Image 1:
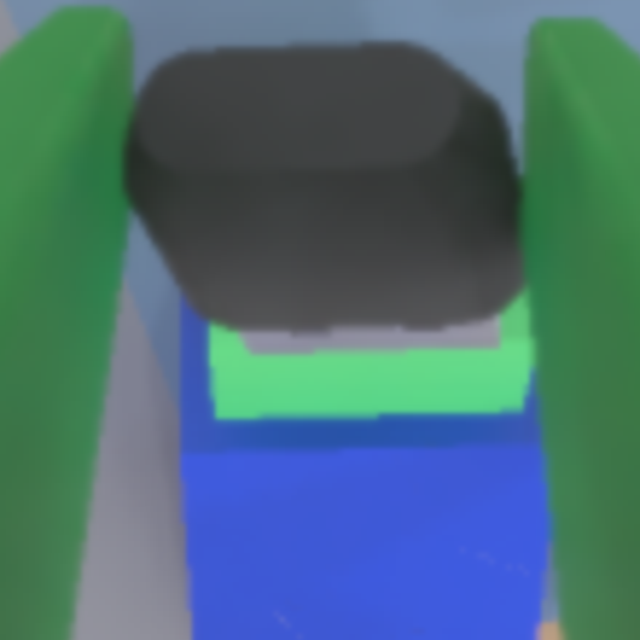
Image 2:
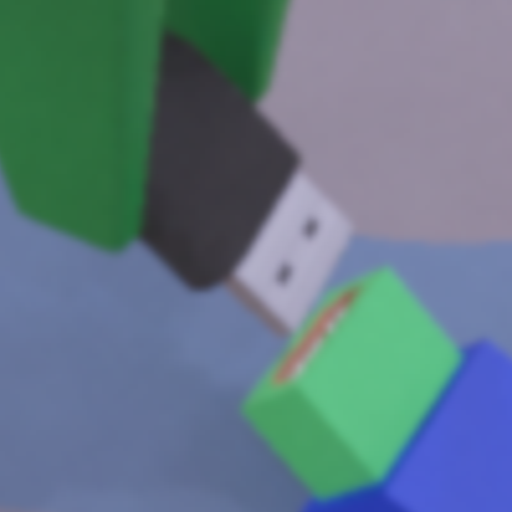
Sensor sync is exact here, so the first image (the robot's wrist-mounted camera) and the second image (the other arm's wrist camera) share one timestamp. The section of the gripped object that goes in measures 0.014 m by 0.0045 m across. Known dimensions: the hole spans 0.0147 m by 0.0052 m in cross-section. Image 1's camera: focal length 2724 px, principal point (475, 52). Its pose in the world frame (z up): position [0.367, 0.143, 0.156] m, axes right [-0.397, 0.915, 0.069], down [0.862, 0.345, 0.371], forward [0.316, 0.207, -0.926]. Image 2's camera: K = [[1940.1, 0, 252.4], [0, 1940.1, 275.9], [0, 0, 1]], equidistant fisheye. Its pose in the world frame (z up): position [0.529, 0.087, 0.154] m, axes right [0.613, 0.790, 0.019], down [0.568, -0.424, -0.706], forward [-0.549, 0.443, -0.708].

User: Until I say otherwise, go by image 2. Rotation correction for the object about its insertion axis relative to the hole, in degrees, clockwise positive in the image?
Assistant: -2.2
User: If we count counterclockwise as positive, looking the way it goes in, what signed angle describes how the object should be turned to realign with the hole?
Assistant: 2.2°
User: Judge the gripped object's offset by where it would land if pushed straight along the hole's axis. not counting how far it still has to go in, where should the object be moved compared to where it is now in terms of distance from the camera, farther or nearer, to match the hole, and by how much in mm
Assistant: farther, 3.6 mm
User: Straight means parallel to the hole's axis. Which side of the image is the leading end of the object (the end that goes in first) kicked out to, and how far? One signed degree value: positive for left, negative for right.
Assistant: -4.5°
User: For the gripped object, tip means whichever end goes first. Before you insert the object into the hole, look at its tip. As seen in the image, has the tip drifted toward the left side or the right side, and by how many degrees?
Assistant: The right side, 4.5 degrees
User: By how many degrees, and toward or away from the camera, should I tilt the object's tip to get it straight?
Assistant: 7.2 degrees, toward the camera.
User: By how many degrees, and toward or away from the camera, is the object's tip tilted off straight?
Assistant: 7.2 degrees, away from the camera.
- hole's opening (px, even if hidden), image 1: (371, 267)
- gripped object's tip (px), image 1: (376, 314)
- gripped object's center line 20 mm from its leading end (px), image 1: (328, 188)
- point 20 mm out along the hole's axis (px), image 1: (379, 123)
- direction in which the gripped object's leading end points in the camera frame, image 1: [0.08, 0.40, 0.91]
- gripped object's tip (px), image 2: (312, 286)
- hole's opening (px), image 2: (314, 336)
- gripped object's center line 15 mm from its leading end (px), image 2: (207, 181)
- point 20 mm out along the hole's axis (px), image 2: (185, 185)
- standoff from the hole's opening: 5.0 mm
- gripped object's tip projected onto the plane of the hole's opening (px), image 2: (344, 323)
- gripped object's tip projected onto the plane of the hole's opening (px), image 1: (374, 345)
